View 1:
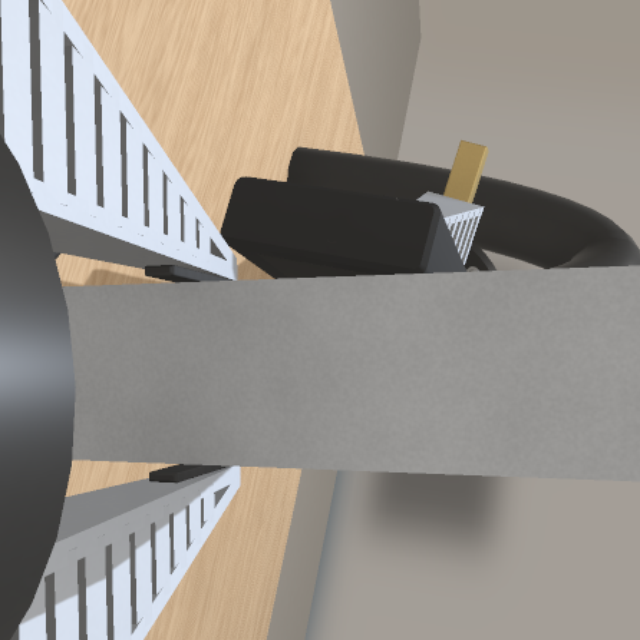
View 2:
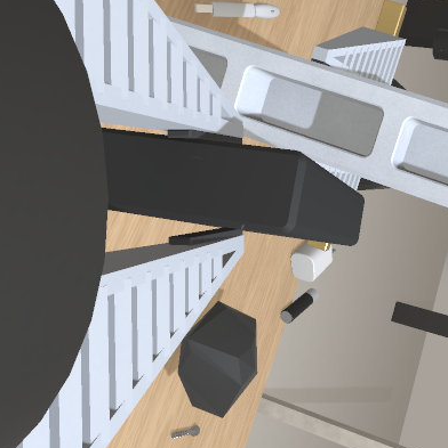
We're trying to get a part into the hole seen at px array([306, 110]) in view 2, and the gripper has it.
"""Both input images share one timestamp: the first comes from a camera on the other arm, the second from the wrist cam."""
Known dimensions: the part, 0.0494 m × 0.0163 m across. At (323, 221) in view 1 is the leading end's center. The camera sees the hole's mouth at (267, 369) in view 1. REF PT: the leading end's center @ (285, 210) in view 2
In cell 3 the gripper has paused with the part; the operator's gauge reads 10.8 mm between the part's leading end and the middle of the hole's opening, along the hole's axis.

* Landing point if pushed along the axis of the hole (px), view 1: (302, 208)
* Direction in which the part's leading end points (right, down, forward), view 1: [-0.21, -0.16, -0.96]
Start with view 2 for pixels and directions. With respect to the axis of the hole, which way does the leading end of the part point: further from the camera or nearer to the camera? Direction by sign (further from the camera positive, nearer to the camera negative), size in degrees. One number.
+3
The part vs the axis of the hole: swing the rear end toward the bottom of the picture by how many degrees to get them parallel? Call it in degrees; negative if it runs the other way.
+11
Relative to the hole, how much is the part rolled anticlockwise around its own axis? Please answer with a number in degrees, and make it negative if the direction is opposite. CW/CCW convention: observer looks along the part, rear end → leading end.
+12
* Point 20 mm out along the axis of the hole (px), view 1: (308, 369)
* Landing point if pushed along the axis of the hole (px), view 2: (299, 208)
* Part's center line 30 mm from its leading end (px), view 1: (367, 270)
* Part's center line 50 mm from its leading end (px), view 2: (193, 181)
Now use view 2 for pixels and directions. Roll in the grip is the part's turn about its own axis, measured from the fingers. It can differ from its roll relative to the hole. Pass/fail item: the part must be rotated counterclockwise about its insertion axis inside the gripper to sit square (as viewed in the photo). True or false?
True
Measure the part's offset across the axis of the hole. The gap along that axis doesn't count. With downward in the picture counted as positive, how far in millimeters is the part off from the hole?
+32.8 mm
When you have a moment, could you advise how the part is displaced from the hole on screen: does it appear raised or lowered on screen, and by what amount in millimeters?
Lowered, 32.8 mm
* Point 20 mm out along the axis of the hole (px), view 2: (279, 99)
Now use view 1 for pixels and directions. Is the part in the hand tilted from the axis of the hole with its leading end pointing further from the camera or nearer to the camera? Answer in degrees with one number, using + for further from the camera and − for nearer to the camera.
+3
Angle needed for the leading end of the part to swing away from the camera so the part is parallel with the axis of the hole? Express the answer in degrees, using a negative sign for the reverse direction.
-3
